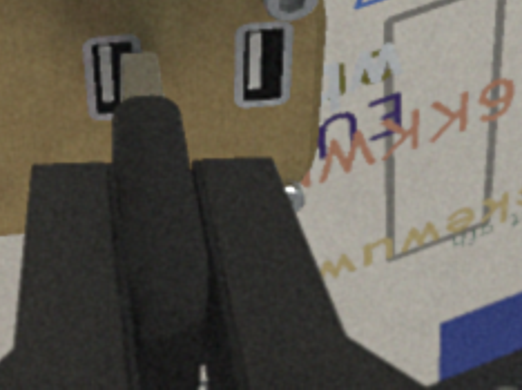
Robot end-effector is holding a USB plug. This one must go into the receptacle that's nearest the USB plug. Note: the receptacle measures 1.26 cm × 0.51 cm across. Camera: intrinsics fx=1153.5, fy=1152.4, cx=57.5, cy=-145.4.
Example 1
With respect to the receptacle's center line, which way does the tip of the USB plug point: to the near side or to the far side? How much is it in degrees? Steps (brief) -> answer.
If it were straight, the USB plug would be seen about 46° from end-on
It's seen about 35° from end-on
Its back end leans 46 - 35 = 11° to the near side, so its tip points to the far side
Answer: 11° to the far side

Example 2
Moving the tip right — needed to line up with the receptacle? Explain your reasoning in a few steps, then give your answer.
Tip at [137, 92], receptacle at [114, 78]
Gap along the axis ≈ 2.9 mm
Pushed straight in, it lands at [135, 76]
Its miss has a component of 21.7 px right
Scale that way ≈ 7.83 px/mm
Offset = 21.7 / 7.83 = 2.8 mm
Answer: No

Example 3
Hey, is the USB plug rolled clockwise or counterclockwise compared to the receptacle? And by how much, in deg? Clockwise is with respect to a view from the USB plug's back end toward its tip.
4° clockwise

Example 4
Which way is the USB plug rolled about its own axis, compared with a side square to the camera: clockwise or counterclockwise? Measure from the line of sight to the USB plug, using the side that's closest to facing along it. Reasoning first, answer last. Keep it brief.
Across its tip, its midline runs from [120, 92] to [155, 92]
Square to the camera, that would run from [120, 94] to [155, 90]
So it's rolled about 7° clockwise
Answer: Clockwise

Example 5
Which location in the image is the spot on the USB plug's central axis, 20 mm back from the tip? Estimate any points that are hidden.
[151, 197]

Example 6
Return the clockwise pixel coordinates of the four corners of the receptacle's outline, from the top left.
[91, 44], [131, 40], [135, 111], [96, 114]

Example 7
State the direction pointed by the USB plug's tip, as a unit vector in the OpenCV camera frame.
[-0.01, -0.39, 0.92]

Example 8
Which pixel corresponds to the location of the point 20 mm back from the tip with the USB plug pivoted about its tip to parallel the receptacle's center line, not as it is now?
[156, 222]
